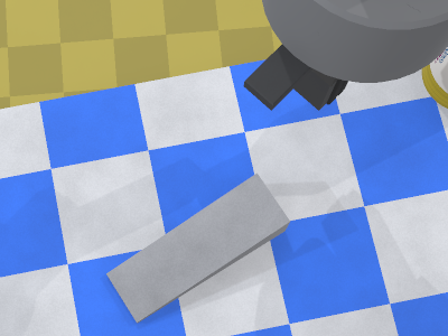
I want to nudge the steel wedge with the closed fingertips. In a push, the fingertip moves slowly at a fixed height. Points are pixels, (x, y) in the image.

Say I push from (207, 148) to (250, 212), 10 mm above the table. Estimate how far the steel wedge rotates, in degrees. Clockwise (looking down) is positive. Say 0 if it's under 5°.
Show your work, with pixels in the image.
In the image, it goes mostly down.
The center of mass is at (215, 238).
The push's line passes right of the center of mass.
Pushing down, right of the center of mass, turns it clockwise.
Answer: 24
